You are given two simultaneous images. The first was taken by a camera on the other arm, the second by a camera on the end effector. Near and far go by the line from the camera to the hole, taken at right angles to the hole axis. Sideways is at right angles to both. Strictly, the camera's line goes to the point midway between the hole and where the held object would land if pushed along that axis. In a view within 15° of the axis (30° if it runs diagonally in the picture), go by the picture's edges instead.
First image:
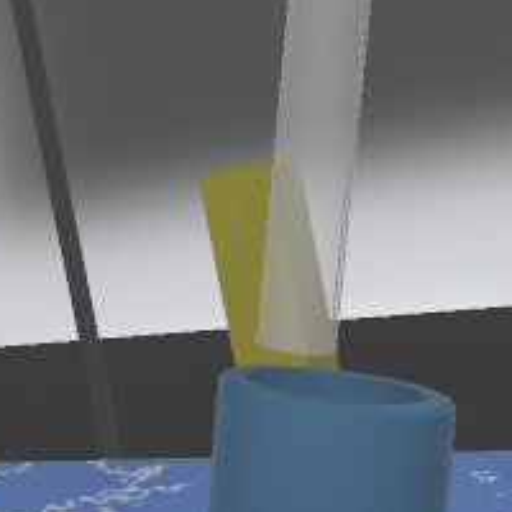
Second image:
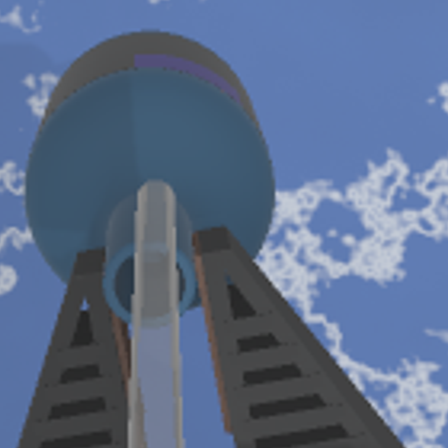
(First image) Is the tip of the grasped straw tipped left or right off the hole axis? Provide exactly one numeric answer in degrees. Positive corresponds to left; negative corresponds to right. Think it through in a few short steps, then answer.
Tip at [296, 346]
20 mm back along its center line: [321, 84]
If it were straight, that would be at [317, 84]
The difference has a component of 3.8 px right
At about 14.57 px/mm, that's 3.8 / 14.57 = 0.3 mm
Its tail end leans asin(0.3 / 20) = 1° that way, so its tip points left
=> 1
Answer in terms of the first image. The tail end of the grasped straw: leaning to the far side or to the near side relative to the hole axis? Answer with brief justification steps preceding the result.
If it were straight, the grasped straw would be seen about 82° from end-on
It's seen about 78° from end-on
Its tail end leans 82 - 78 = 4° to the near side, so its tip points to the far side
=> Near side
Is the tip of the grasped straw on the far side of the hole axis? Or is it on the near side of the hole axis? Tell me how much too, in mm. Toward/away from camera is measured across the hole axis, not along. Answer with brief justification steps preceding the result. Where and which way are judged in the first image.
The first image: tip at [296, 346], hole at [333, 385]
The second image: tip at [155, 197], hole at [149, 284]
Let g be the gap along the axis, d the offset away from the first image's camera, and s the offset to the right in the first image
s ≈ -2.6 mm
In the first image it looks 2.5 mm out along the axis: 0.99 g + 0.16 d = 2.5
In the second image it looks -13.1 mm out along the axis: 0.3 g - 0.92 d + 0.24 s = -13.1
Solving: g = 0.3 mm, d = 13.7 mm
=> 13.7 mm to the far side
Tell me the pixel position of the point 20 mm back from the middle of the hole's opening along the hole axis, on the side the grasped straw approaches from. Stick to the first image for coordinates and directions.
[358, 83]
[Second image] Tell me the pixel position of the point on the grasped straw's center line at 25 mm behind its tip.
[155, 254]
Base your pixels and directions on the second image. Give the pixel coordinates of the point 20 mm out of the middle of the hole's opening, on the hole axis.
[149, 327]
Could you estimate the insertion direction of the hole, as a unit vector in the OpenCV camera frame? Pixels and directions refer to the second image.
[0.00, -0.28, 0.96]
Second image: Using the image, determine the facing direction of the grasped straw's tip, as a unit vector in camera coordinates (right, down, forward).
[0.00, -0.34, 0.94]
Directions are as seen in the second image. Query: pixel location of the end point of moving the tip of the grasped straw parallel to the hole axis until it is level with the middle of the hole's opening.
[155, 197]
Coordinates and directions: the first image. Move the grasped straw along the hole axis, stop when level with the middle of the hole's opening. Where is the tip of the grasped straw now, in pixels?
[295, 351]
